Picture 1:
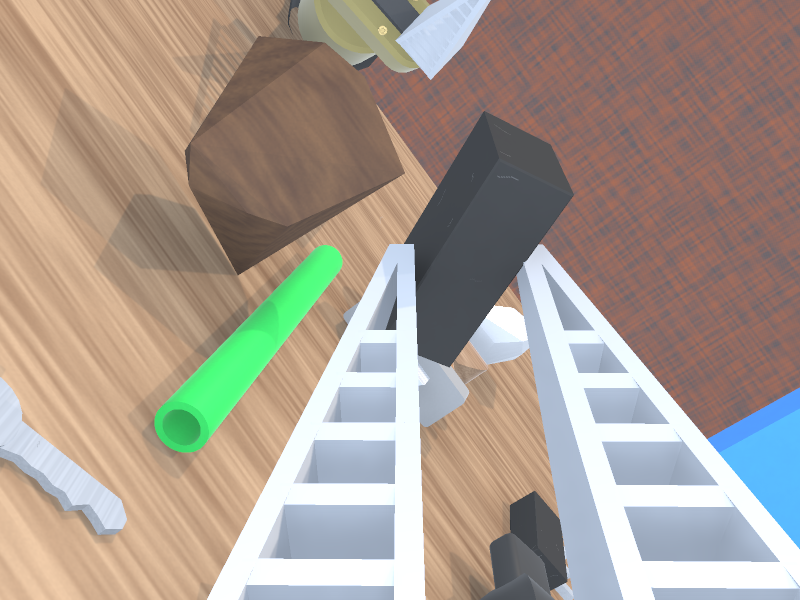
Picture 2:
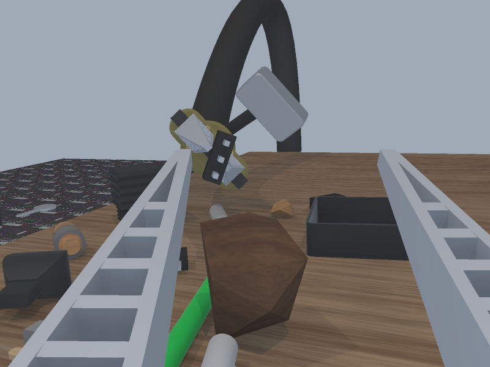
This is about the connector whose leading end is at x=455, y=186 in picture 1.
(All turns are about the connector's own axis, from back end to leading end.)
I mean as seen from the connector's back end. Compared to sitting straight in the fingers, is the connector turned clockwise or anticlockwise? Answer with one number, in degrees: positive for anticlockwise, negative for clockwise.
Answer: -28
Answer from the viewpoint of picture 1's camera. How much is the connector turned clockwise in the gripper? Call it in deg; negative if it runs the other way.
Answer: 28
